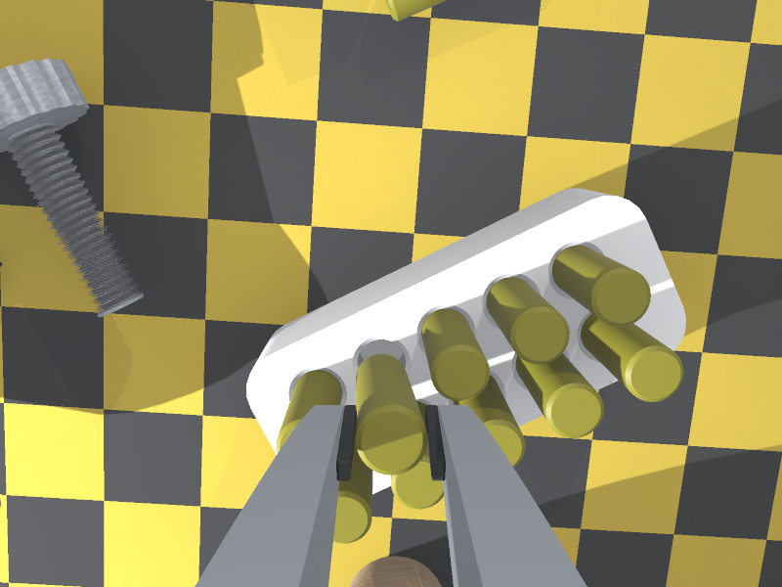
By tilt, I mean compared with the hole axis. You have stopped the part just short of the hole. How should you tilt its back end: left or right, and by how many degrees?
Left, 2°

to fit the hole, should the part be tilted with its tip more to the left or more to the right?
right

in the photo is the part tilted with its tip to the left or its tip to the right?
left

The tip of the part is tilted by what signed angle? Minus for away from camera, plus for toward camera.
-6°
